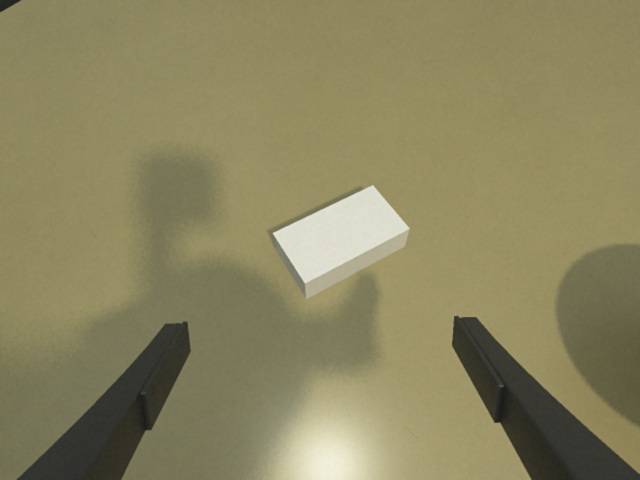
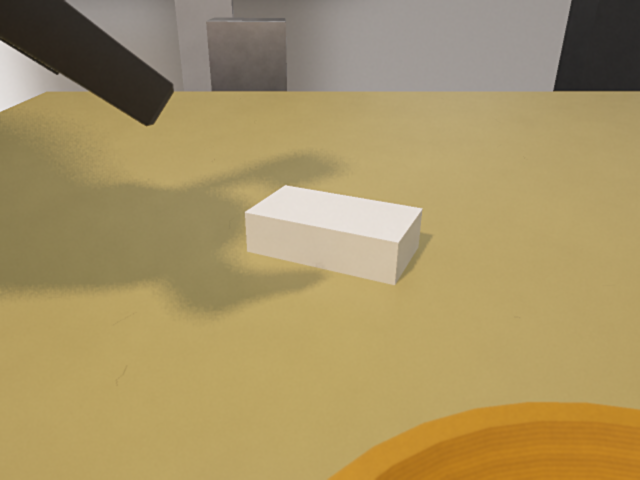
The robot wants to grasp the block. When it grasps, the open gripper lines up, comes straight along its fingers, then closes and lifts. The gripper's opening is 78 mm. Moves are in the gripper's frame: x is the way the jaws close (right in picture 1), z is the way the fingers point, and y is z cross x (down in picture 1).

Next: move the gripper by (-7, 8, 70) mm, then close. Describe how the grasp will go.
It slips out as the fingers close.

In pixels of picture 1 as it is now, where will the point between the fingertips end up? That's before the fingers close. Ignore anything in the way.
(304, 273)

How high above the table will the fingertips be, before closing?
16 mm

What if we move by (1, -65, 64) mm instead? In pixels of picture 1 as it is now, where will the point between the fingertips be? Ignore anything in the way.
(320, 104)
